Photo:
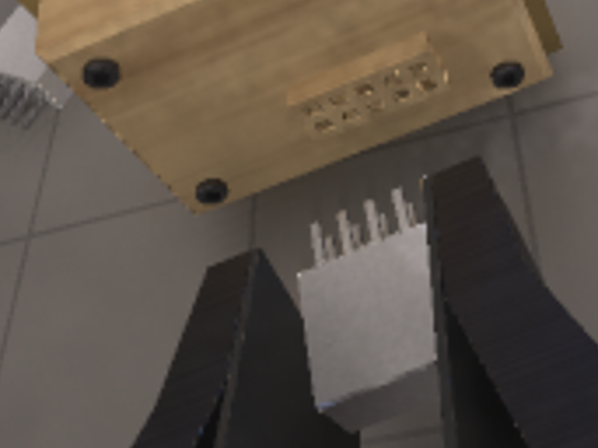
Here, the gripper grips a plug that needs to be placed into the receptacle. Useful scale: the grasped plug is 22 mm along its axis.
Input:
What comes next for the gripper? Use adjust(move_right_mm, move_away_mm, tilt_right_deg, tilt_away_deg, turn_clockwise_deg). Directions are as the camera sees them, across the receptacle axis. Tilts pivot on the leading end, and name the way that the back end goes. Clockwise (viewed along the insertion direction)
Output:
adjust(2.3, -4.2, 0, 0, 2)
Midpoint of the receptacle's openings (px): (370, 98)
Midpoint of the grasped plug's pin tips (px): (376, 210)
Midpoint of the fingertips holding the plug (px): (389, 299)
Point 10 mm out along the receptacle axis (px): (385, 163)
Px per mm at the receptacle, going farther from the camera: 5.2
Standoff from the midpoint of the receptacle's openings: 13.1 mm
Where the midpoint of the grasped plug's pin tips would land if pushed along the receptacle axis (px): (357, 122)
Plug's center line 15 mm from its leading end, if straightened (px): (401, 330)
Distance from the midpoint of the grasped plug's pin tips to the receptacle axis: 4.8 mm
